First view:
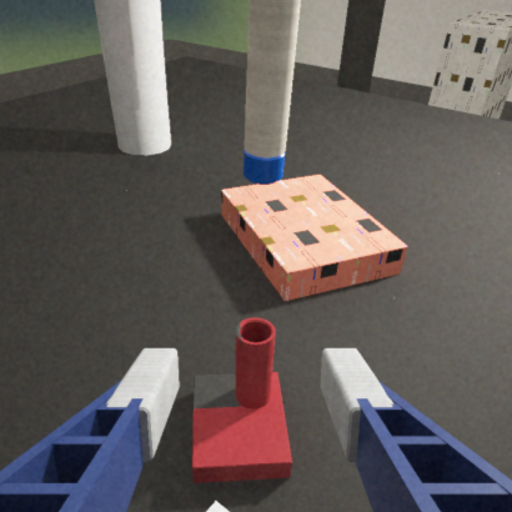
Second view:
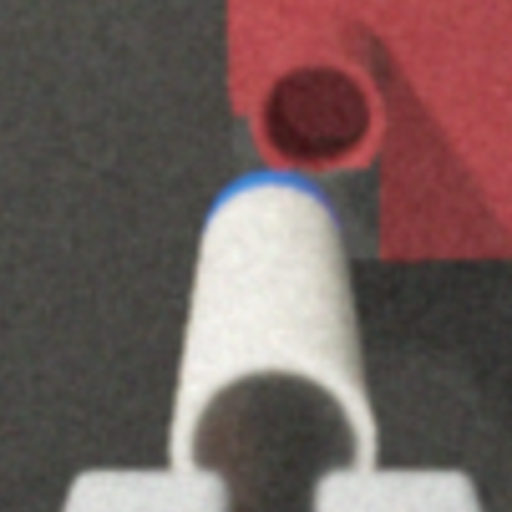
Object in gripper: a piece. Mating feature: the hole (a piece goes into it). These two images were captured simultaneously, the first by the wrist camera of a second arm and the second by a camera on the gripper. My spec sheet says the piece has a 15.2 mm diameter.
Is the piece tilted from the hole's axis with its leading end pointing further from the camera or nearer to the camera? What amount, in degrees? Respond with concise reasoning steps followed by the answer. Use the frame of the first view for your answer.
If it were straight, the piece would be seen about 67° from end-on
It's seen about 63° from end-on
Its tail end leans 67 - 63 = 4° nearer to the camera, so its leading end points further from the camera
So: 4° further
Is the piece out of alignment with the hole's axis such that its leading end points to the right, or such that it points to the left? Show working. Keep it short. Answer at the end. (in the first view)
Leading end at (262, 176)
50 mm back along its center line: (273, 22)
If it were straight, that would be at (268, 20)
The difference has a component of 4.5 px to the right
At about 3.23 px/mm, that's 4.5 / 3.23 = 1.4 mm
Its tail end leans asin(1.4 / 50) = 2° that way, so its leading end points to the left
So: left
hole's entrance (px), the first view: (255, 330)
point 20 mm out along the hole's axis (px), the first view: (256, 299)
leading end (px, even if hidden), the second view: (273, 237)
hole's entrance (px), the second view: (318, 120)
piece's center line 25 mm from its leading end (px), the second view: (273, 289)
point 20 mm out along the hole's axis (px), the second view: (310, 145)
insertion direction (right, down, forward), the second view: [0.07, -0.32, 0.94]
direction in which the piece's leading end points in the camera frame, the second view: [0.00, -0.30, 0.95]
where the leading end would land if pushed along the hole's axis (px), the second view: (311, 115)
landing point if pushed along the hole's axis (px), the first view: (256, 329)
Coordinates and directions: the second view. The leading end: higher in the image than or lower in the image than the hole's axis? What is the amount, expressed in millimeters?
0.8 mm higher
